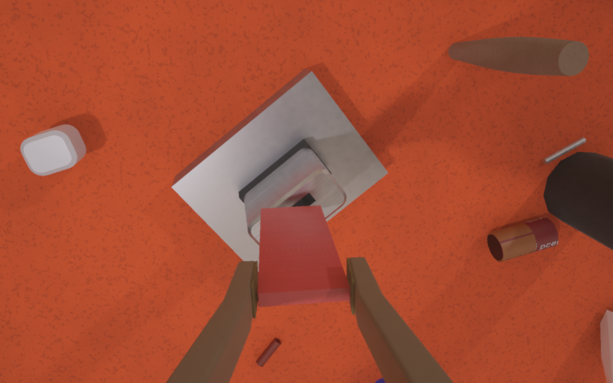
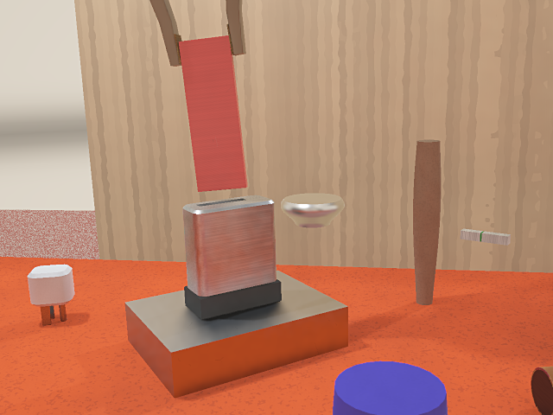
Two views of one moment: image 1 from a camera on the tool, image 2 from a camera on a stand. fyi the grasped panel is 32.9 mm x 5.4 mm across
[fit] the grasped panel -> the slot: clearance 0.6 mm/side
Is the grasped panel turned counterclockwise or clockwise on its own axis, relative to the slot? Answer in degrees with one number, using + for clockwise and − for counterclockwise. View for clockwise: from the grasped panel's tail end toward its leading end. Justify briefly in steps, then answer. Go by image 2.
Across its leading end, its midline runs from (198, 191) to (247, 187)
Matched to the slot, that would run from (200, 193) to (244, 185)
So it's rolled about 36° clockwise
Answer: 36
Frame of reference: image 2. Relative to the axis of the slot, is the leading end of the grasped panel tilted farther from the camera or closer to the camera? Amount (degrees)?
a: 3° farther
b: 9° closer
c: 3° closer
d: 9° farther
c
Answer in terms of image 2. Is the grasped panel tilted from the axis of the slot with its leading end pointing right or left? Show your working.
Leading end at (222, 189)
50 mm back along its center line: (213, 113)
If it were straight, that would be at (219, 113)
The difference has a component of 5.4 px left
At about 1.55 px/mm, that's 5.4 / 1.55 = 3.5 mm
Its tail end leans asin(3.5 / 50) = 4° that way, so its leading end points right
Answer: right
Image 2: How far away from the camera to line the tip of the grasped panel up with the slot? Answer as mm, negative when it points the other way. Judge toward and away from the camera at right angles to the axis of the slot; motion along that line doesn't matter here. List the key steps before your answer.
Image 2: leading end at (222, 189), slot at (221, 202)
Image 1: leading end at (291, 211), slot at (289, 215)
Let g be the gap along the axis, d the offset away from image 2's camera, and s the offset to the right in image 2
s ≈ 1.2 mm
In image 2 it looks 8.5 mm out along the axis: 0.98 g + 0.2 d = 8.5
In image 1 it looks -1.7 mm out along the axis: 0.38 g - 0.92 d + 0.06 s = -1.7
Solving: g = 7.6 mm, d = 5.1 mm
Answer: -5.1
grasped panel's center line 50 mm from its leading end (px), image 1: (296, 246)
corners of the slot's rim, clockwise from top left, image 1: (262, 229), (309, 192), (316, 200), (269, 237)
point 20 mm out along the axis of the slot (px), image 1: (294, 228)
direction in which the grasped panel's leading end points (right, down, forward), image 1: [-0.08, -0.28, 0.96]
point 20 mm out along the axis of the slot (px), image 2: (220, 172)
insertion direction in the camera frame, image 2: [0.03, 0.98, 0.22]
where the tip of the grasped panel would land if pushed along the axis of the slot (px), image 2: (223, 200)
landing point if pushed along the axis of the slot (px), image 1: (289, 206)
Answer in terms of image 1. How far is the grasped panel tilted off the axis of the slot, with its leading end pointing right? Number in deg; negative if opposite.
4
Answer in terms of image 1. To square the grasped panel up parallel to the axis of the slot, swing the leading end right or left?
left
